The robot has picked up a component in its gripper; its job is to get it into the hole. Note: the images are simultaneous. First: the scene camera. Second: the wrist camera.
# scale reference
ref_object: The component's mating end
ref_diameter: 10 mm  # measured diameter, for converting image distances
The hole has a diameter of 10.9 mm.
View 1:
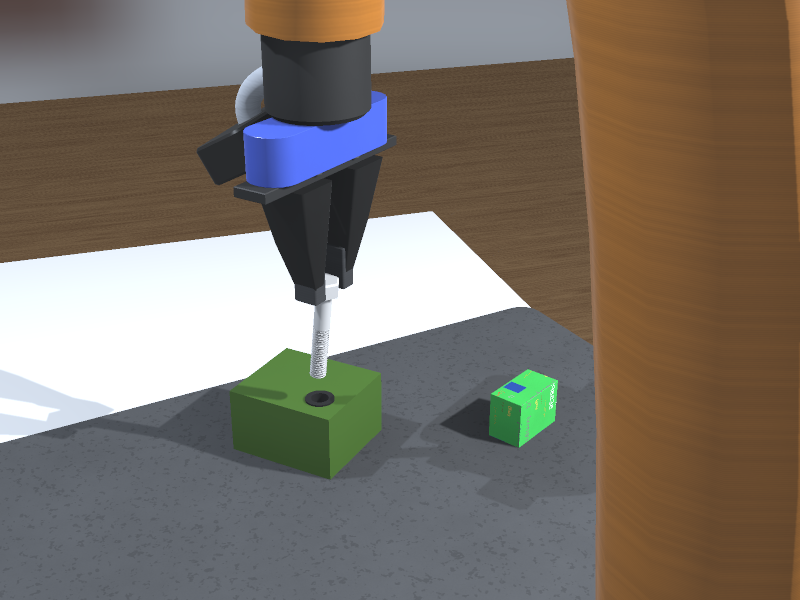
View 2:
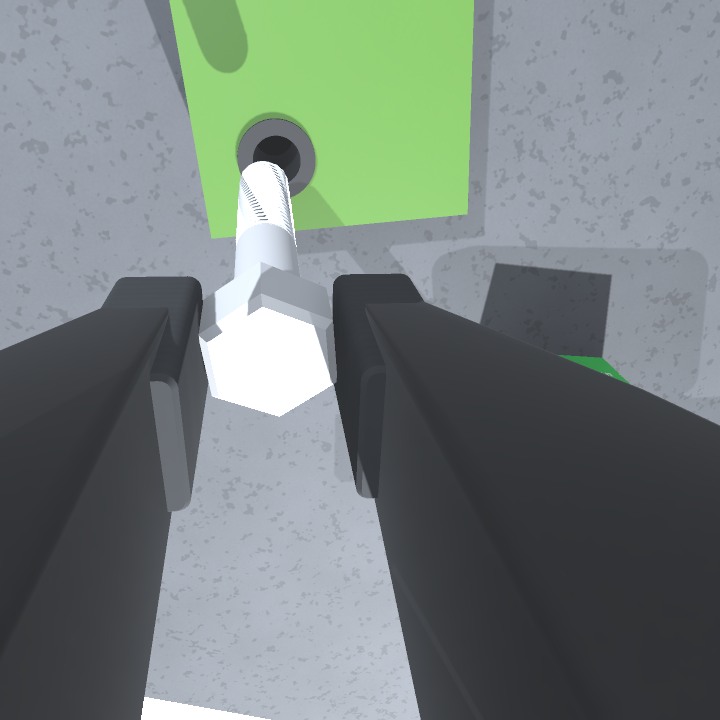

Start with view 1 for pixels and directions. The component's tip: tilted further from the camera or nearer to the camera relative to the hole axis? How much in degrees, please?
4 degrees further
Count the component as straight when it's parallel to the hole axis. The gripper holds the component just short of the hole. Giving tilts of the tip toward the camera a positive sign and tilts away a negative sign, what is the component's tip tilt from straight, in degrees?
-4°
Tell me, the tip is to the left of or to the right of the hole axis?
left
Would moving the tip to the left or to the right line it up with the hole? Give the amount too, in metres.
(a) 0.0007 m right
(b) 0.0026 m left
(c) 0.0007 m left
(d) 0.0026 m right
a
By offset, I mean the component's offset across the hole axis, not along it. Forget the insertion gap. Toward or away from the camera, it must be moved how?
Away from the camera
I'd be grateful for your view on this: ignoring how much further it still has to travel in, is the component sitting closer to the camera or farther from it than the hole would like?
closer
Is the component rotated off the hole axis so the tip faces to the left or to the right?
left
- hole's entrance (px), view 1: (319, 397)
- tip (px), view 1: (317, 374)
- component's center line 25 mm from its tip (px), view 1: (320, 338)
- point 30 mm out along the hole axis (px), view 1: (318, 354)
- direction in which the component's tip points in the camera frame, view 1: [-0.10, 0.87, 0.48]
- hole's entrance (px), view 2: (276, 160)
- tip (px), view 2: (263, 184)
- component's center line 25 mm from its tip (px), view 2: (265, 232)
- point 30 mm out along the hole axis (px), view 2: (280, 190)
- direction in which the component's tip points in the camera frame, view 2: [-0.14, -0.57, 0.81]
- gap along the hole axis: 0.0181 m
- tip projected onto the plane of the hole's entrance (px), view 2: (263, 167)
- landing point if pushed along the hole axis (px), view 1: (318, 400)
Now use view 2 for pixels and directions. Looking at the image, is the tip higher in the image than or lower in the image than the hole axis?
lower
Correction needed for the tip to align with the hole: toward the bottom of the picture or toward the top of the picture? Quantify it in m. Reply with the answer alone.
0.0014 m up
